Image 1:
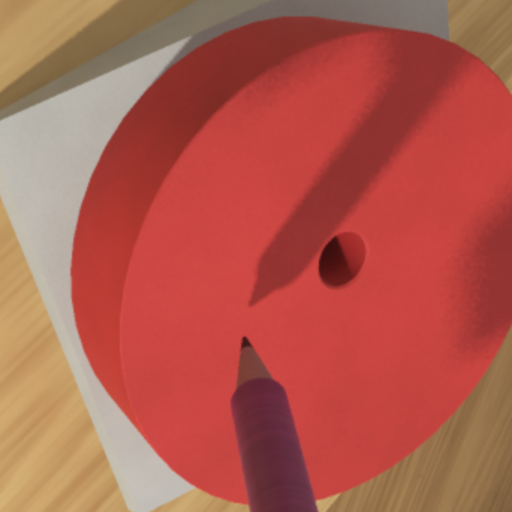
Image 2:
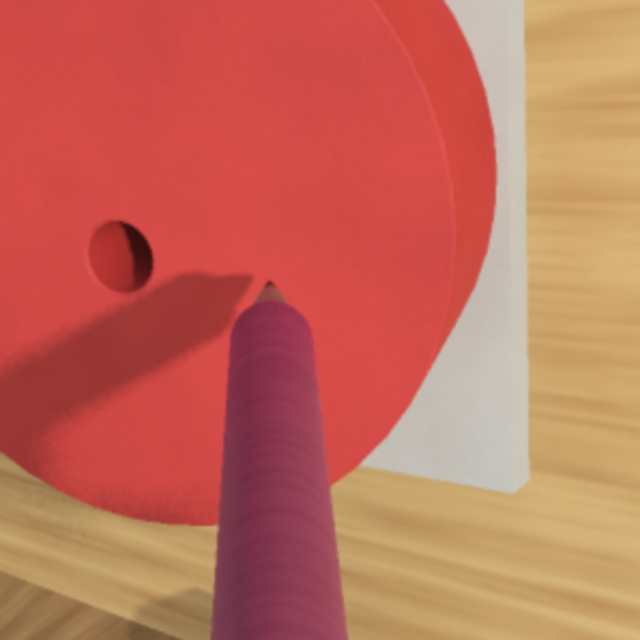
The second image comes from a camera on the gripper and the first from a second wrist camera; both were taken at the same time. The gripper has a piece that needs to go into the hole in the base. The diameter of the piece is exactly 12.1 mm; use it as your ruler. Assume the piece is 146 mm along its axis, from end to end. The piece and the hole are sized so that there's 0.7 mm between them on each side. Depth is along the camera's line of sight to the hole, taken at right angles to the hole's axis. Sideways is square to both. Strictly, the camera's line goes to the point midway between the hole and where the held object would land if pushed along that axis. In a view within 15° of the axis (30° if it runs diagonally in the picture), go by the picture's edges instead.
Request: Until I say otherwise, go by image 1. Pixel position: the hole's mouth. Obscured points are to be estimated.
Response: (343, 260)
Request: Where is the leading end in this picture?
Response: (244, 338)
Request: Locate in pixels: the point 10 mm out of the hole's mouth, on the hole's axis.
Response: (367, 272)
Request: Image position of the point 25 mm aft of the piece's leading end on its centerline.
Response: (258, 401)
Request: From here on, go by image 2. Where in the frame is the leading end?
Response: (269, 284)
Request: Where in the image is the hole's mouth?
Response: (118, 258)
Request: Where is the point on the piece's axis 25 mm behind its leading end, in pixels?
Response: (271, 341)
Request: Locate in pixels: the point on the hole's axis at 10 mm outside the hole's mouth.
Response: (91, 277)
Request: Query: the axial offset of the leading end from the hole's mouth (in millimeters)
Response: 8.3
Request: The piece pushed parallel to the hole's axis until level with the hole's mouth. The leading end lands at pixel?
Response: (287, 267)
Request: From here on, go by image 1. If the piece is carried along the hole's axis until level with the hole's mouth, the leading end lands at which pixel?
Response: (228, 325)
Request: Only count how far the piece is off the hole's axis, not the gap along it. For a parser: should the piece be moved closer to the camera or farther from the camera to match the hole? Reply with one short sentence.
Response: It should be moved farther from the camera.
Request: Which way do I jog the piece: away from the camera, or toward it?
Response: away
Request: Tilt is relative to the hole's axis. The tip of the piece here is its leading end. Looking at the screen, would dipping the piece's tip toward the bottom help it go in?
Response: Yes
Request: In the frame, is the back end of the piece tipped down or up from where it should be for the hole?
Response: down
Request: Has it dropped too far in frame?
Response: Yes
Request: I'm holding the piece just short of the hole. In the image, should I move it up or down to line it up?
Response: up
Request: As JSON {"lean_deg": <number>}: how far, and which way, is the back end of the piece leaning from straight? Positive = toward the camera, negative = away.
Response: {"lean_deg": 12}
